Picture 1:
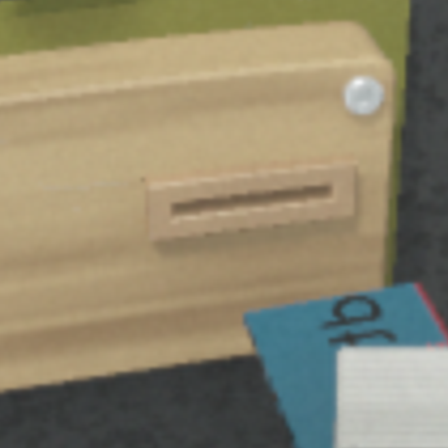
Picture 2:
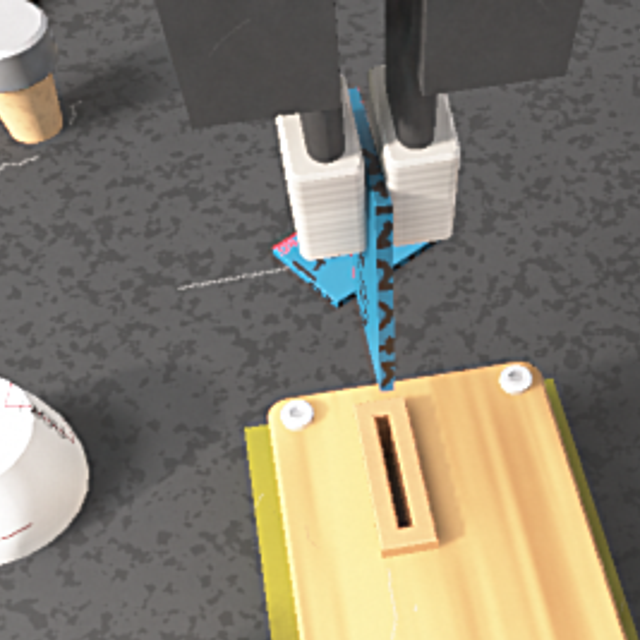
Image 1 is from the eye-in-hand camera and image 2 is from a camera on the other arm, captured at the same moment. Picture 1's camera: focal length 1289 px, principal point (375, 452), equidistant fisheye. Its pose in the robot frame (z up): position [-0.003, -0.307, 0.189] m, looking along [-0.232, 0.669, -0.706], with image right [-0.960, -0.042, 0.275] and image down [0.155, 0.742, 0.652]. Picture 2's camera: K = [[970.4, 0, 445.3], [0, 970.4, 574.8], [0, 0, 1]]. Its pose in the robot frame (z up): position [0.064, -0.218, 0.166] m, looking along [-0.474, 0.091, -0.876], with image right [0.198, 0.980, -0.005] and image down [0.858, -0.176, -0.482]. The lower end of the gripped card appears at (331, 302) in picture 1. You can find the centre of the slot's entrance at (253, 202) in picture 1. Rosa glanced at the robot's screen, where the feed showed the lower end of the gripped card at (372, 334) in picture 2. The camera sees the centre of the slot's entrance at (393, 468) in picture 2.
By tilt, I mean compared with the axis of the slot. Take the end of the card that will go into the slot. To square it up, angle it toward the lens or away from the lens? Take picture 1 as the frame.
Away from the lens
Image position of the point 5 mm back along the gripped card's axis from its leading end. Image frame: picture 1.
(343, 325)
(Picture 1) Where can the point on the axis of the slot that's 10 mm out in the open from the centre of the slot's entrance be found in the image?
(267, 236)
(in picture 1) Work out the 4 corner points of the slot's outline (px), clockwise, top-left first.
(172, 204), (333, 185), (333, 200), (173, 219)
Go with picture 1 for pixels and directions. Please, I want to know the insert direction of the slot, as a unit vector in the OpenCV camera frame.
[-0.28, -0.65, 0.71]
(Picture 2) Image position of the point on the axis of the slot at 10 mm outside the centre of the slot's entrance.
(390, 433)
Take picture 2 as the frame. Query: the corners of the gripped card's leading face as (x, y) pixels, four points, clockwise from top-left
(353, 281), (366, 280), (394, 391), (380, 393)
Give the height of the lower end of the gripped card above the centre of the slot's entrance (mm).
29.1
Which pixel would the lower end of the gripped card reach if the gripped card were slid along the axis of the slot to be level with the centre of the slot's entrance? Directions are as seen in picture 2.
(384, 448)
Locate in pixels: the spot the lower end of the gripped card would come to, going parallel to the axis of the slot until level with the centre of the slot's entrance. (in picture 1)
(283, 193)
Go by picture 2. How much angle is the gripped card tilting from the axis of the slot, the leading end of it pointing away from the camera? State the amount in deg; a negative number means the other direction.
-3
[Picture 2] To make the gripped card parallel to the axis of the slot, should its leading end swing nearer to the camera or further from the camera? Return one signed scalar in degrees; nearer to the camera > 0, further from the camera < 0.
-3
